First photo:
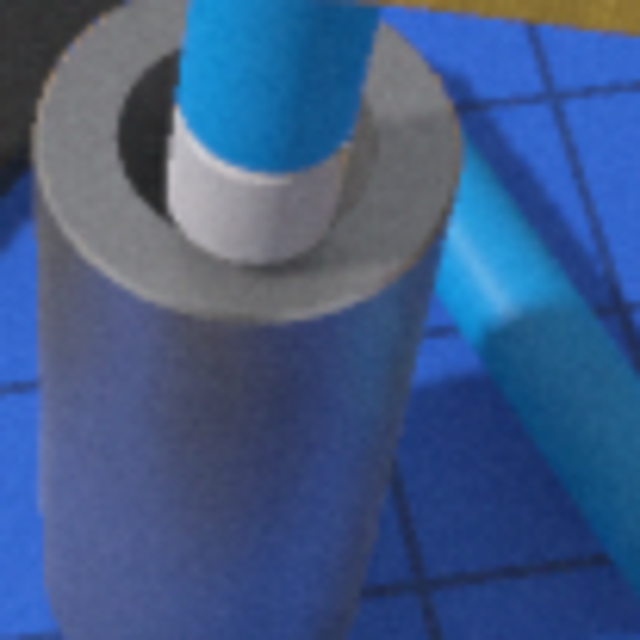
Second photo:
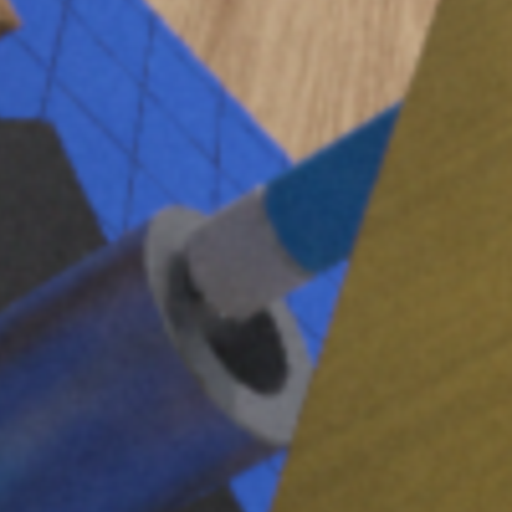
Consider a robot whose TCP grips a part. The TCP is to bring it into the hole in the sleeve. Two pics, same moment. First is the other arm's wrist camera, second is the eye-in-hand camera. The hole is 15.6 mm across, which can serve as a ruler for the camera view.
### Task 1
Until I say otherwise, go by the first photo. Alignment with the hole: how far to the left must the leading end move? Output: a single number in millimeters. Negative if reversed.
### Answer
0.5

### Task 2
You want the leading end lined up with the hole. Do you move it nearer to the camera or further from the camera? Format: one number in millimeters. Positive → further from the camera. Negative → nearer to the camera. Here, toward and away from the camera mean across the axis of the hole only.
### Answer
5.3

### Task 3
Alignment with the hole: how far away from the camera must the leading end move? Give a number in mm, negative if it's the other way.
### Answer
5.3
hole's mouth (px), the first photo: (247, 137)
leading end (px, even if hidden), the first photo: (250, 200)
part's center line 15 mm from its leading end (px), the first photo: (277, 46)
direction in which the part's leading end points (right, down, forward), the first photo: [-0.03, 0.54, 0.84]
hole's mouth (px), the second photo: (237, 322)
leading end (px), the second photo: (211, 276)
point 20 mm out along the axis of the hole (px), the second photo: (410, 220)
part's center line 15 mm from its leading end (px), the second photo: (339, 200)
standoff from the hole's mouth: 1.2 mm
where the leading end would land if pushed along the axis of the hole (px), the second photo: (202, 282)
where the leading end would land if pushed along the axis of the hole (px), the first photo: (248, 211)

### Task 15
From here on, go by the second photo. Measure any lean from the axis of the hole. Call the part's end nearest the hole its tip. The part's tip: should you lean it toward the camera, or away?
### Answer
toward

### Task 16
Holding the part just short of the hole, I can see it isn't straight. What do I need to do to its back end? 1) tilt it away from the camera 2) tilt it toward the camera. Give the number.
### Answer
1
